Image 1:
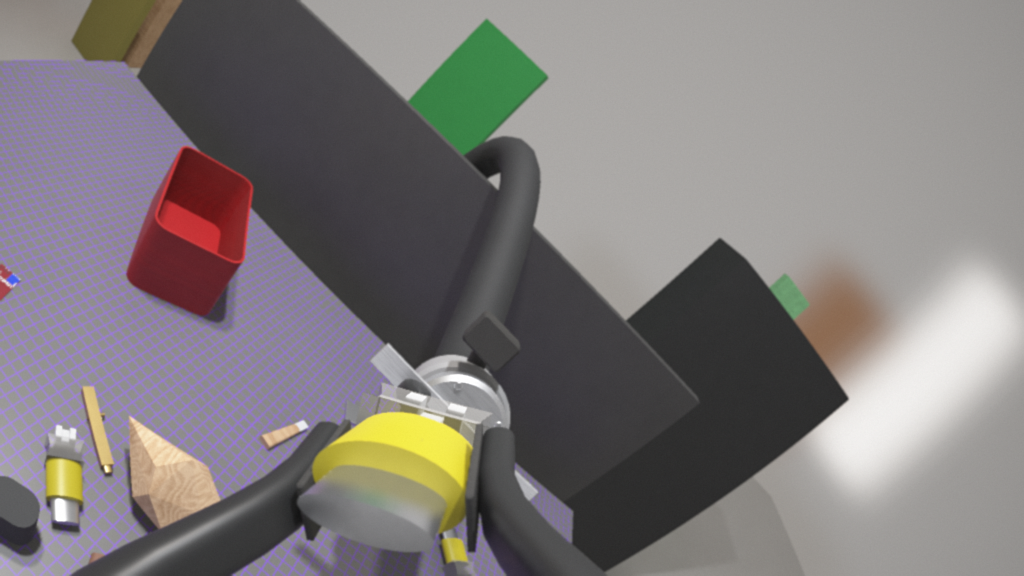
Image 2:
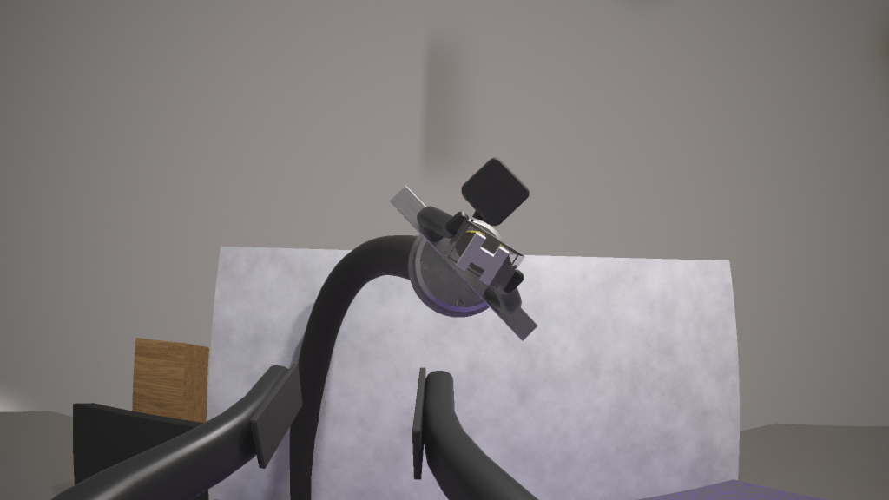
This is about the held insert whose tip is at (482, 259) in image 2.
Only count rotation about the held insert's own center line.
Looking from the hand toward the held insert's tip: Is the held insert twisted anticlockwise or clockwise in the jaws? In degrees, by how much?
clockwise, 15°
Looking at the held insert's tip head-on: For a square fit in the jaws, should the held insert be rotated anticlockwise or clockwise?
clockwise
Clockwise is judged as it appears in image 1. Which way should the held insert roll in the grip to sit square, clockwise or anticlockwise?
anticlockwise
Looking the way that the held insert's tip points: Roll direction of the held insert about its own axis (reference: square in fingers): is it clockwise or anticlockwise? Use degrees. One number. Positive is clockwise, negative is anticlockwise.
15
